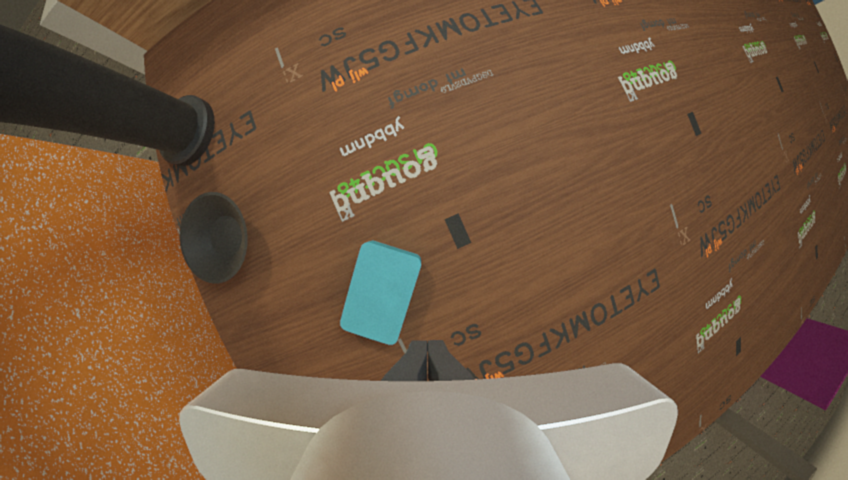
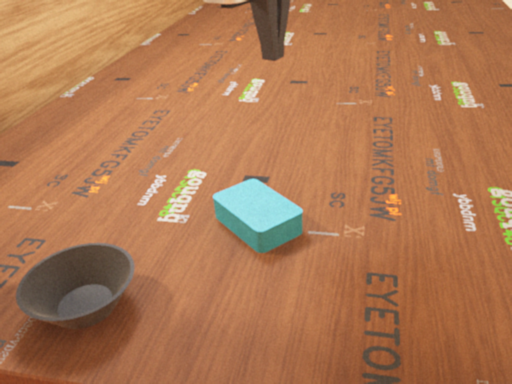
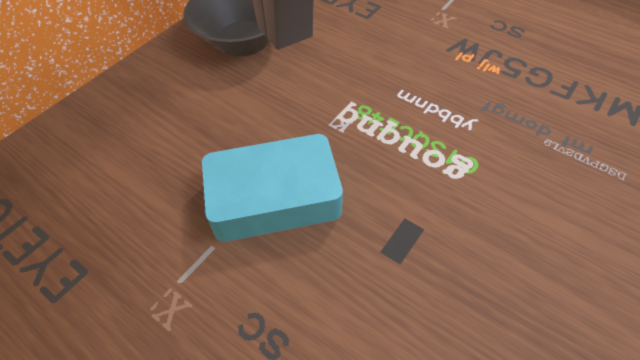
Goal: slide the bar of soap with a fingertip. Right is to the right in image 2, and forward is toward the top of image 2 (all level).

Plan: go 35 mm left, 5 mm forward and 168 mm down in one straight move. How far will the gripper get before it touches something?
About 149 mm
